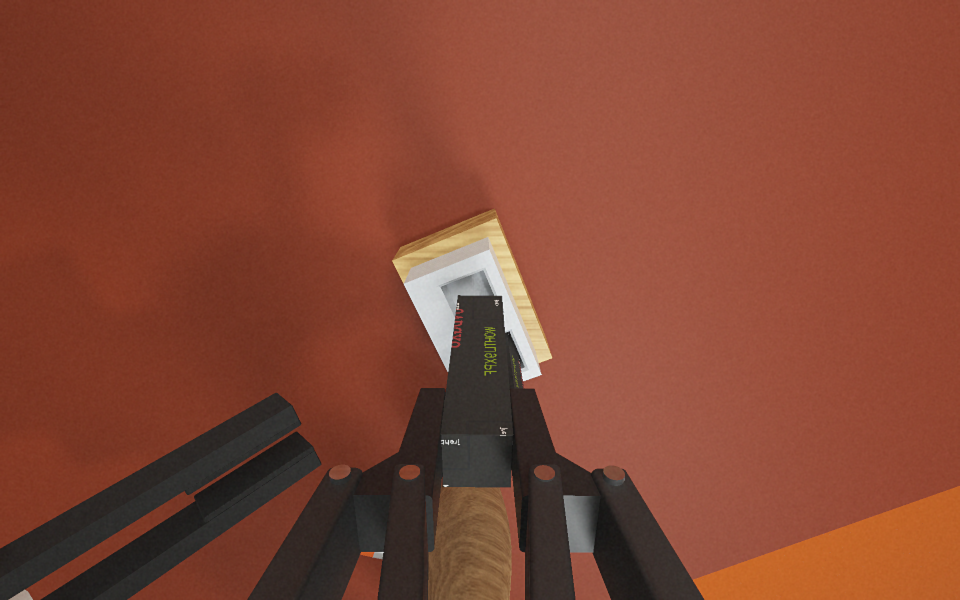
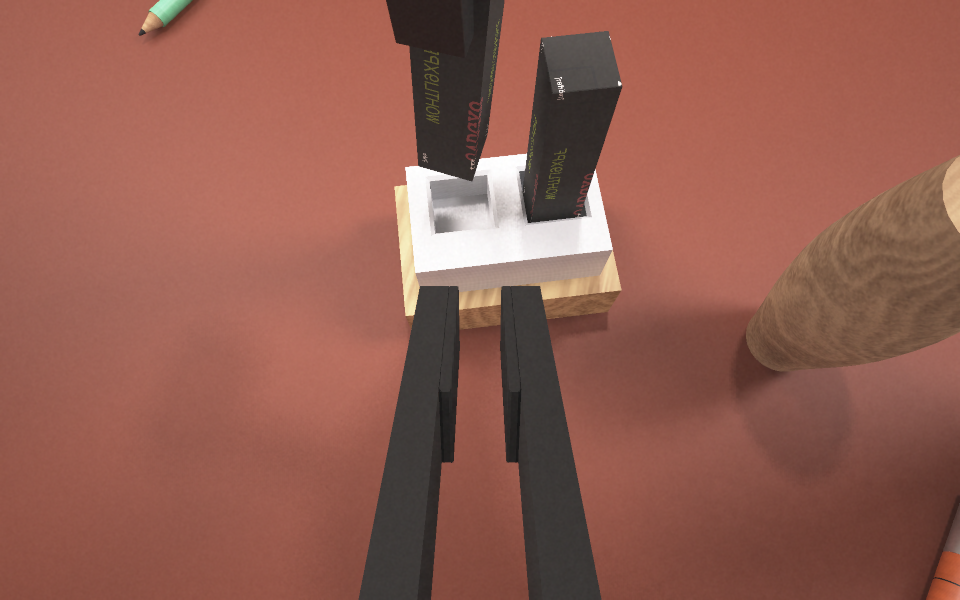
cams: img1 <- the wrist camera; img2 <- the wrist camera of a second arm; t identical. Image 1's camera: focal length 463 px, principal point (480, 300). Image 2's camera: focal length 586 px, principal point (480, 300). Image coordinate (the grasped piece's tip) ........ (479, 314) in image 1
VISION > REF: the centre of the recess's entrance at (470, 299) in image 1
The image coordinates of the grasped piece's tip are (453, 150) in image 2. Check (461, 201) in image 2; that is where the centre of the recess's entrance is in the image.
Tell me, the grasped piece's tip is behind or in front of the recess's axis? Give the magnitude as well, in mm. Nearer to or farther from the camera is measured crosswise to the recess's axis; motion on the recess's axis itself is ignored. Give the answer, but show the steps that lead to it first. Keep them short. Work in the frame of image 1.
Image 1: tip at (479, 314), recess at (470, 299)
Image 2: tip at (453, 150), recess at (461, 201)
Let g be the gap along the axis, d the offset away from image 1's camera, and s the offset to the right in image 1
s ≈ 4.3 mm
In image 1 it looks 6.4 mm out along the axis: 0.36 g + 0.93 d - 0.02 s = 6.4
In image 2 it looks 17.2 mm out along the axis: 0.48 g - 0.31 d + 0.82 s = 17.2
Solving: g = 26.4 mm, d = -3.2 mm
Answer: in front, 3.2 mm
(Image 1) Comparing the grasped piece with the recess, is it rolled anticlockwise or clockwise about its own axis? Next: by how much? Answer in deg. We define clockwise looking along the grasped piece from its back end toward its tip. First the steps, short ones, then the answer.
Across its tip, its midline runs from (458, 314) to (501, 315)
Matched to the recess, that would run from (459, 322) to (500, 307)
So it's rolled about 23° clockwise
Answer: clockwise, 23°
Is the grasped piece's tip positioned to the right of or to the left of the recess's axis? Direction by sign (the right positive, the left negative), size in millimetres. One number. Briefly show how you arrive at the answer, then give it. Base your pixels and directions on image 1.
Tip at (479, 314), recess at (470, 299)
Gap along the axis ≈ 26.1 mm
Pushed straight in, it lands at (479, 293)
Its miss has a component of 8.9 px to the right
Scale that way ≈ 2.05 px/mm
Offset = 8.9 / 2.05 = 4.3 mm
Answer: 4.3
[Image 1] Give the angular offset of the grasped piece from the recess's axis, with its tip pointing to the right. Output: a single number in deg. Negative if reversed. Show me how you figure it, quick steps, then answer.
Tip at (479, 314)
50 mm back along its center line: (478, 383)
If it were straight, that would be at (480, 374)
The difference has a component of 1.5 px to the left
At about 2.99 px/mm, that's 1.5 / 2.99 = 0.5 mm
Its back end leans asin(0.5 / 50) = 1° that way, so its tip points to the right
Answer: 1
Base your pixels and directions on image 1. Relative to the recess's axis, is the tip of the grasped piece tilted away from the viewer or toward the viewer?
toward
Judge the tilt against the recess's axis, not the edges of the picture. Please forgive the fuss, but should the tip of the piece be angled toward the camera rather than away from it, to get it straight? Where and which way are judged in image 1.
No
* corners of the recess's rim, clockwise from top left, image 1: (440, 287), (483, 270), (500, 311), (458, 327)
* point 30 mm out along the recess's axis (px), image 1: (469, 325)
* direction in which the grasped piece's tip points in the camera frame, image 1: [0.01, -0.43, 0.90]
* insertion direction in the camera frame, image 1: [0.00, -0.37, 0.93]
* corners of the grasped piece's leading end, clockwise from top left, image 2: (434, 120), (487, 135), (472, 182), (418, 166)
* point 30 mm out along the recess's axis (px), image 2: (458, 157)
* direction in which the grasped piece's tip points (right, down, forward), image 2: [-0.06, 0.30, 0.95]
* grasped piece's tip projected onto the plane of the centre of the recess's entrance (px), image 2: (456, 190)
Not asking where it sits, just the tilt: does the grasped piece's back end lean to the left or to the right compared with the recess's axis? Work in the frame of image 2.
right
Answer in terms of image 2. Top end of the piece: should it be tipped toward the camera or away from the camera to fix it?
away
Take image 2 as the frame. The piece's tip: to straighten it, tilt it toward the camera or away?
Toward, by 2°.
